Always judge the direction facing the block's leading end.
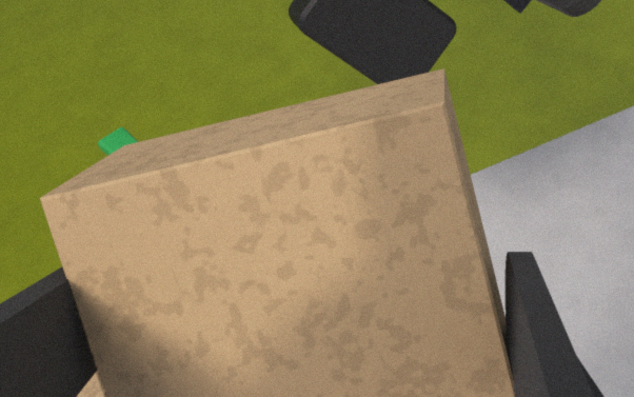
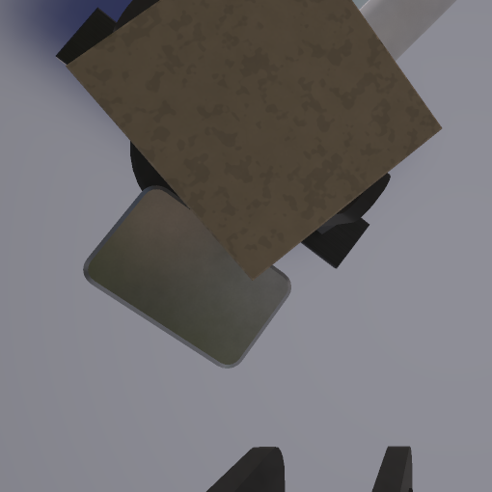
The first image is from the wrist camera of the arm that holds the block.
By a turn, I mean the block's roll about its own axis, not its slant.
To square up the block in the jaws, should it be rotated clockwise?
No
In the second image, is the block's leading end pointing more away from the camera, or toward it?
Toward
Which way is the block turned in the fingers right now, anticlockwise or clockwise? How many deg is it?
13° clockwise
